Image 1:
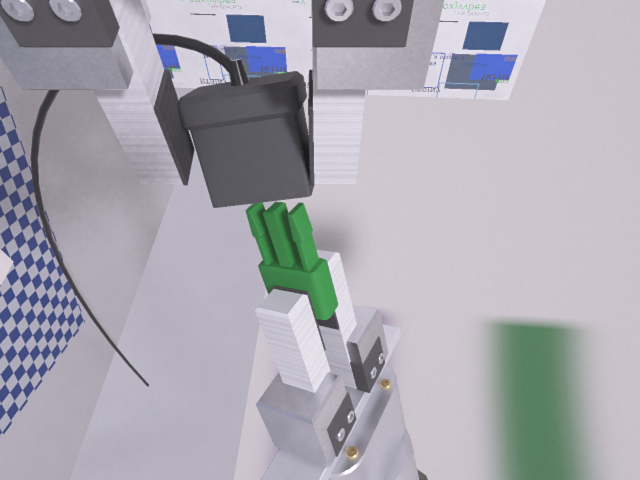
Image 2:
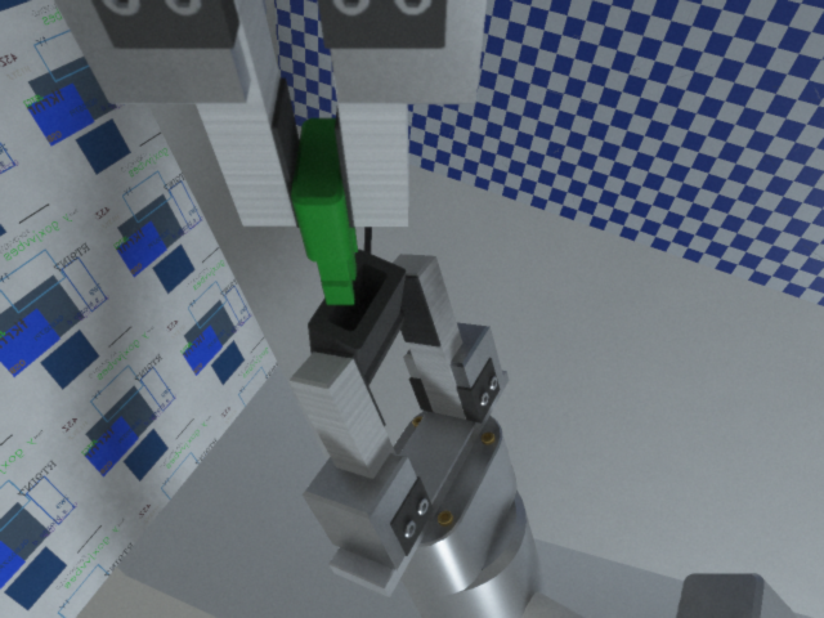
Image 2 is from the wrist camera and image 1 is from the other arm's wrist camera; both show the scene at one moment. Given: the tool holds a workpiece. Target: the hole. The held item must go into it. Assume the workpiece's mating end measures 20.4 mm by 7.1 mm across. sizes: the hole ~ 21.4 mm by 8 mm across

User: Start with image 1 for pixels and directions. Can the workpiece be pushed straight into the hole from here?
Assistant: No. Tilt the workpiece's rear end 4 degrees to the left and 4 degrees toward the viewer, pivoting on its tip. Twist it 24 degrees clockwise, as seen from its rear end. Shift the workpiece 1.3 mm to the left and 4.7 mm toward the viewer. Then guide it straight in.

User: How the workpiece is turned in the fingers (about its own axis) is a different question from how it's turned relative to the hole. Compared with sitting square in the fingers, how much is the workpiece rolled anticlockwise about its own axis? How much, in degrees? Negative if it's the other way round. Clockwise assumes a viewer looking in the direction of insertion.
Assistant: 0

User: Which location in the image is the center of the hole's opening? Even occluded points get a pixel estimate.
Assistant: (266, 191)

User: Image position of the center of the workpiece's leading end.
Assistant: (274, 206)

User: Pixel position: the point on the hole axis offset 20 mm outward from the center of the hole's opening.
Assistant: (280, 250)

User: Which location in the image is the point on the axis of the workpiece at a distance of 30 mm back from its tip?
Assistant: (297, 281)

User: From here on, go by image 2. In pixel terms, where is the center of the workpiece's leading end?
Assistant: (342, 274)

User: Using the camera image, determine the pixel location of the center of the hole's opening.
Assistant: (358, 296)

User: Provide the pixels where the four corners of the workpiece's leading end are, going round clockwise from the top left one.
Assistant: (331, 246), (357, 246), (354, 304), (326, 304)

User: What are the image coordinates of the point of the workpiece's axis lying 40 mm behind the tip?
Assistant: (322, 163)

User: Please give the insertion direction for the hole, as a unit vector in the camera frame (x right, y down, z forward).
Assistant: [-0.09, 0.52, 0.85]

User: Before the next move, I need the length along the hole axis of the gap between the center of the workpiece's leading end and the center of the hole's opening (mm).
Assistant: 7.1 mm

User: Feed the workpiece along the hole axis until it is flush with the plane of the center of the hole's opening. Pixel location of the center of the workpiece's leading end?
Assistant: (342, 289)

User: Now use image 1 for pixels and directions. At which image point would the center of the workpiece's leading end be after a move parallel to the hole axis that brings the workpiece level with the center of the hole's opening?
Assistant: (269, 185)
